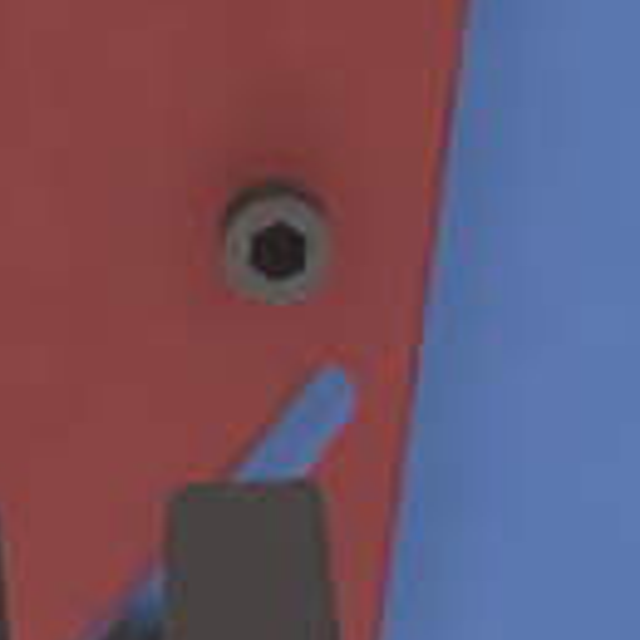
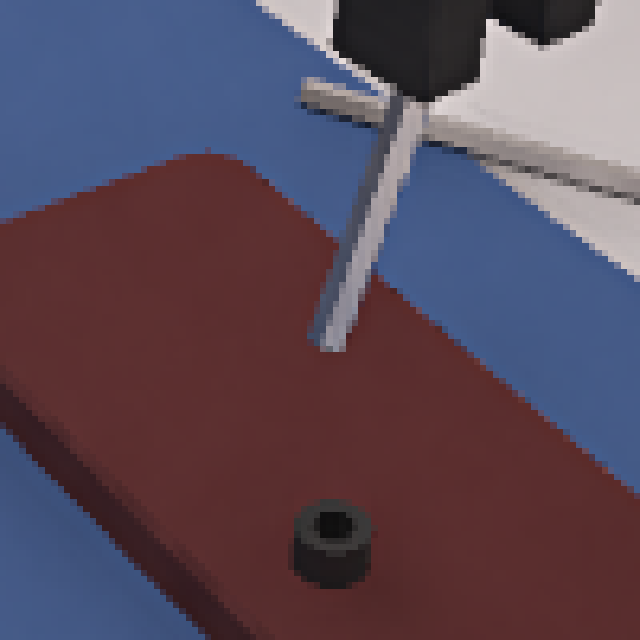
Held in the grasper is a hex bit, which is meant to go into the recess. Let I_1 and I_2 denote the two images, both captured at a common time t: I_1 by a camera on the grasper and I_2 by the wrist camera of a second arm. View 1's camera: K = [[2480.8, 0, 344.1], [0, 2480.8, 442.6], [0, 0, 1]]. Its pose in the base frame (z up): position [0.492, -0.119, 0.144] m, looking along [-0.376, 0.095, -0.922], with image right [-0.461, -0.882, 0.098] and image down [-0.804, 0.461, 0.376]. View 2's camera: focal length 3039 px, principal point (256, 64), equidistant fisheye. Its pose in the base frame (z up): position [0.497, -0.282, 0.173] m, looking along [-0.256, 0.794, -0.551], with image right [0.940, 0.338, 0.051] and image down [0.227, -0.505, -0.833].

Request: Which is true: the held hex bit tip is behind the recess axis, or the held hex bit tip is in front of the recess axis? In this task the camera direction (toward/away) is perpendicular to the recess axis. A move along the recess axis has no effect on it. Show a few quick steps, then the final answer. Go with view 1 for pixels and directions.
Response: View 1: tip at (327, 391), recess at (278, 252)
View 2: tip at (325, 344), recess at (333, 526)
Let g be the gap along the axis, d the offset away from view 1's camera, and s the offset to the right in view 1
s ≈ 0.8 mm
In view 1 it looks 7.3 mm out along the axis: 0.31 g + 0.95 d - 0.01 s = 7.3
In view 2 it looks 13.7 mm out along the axis: 0.74 g + 0.33 d - 0.58 s = 13.7
Solving: g = 18.4 mm, d = 1.7 mm
Answer: behind

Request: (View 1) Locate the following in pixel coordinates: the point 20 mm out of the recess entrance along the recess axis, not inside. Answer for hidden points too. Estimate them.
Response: (308, 376)

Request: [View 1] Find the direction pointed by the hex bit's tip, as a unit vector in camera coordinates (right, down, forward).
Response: [0.29, -0.39, 0.87]

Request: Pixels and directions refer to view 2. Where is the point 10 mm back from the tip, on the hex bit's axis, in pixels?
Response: (367, 226)

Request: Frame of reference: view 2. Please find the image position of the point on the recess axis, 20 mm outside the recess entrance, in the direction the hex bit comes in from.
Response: (351, 330)

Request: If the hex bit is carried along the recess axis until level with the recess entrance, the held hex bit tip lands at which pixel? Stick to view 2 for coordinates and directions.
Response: (310, 522)

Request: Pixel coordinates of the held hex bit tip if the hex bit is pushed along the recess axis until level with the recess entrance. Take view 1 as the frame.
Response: (298, 276)
